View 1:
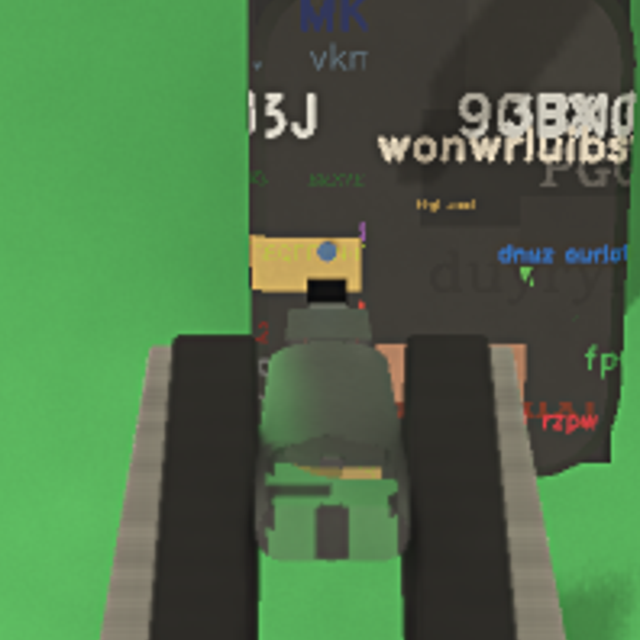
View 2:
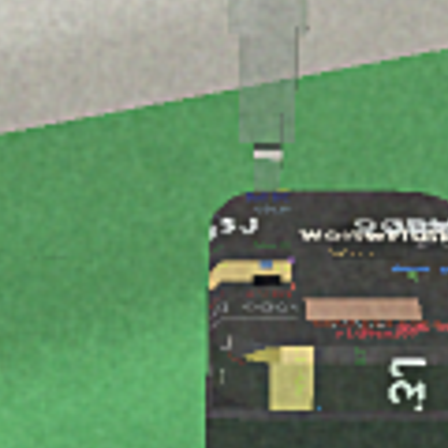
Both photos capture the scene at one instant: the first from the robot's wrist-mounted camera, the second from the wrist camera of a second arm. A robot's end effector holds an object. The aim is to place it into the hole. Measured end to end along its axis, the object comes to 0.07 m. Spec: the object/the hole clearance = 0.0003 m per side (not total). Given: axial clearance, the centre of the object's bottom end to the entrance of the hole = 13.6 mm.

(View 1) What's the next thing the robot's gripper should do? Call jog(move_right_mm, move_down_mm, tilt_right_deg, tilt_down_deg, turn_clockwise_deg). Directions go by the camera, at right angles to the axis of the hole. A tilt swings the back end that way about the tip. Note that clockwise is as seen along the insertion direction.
jog(0.0, 0.0, 0, 0, 0)
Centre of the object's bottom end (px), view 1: (327, 317)
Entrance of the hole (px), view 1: (327, 292)
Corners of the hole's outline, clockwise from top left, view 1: (307, 278), (347, 278), (347, 307), (307, 307)
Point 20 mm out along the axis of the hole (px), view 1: (327, 330)
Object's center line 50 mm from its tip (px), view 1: (330, 449)
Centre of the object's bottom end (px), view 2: (266, 188)
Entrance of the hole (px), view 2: (266, 280)
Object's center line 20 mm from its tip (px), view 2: (267, 41)
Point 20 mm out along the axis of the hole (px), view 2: (267, 142)
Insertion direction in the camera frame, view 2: [-0.05, 0.82, 0.58]
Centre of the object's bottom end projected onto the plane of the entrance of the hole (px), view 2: (266, 280)
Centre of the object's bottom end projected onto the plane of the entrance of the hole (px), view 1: (327, 292)
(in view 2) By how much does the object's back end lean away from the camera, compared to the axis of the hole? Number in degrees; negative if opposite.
0
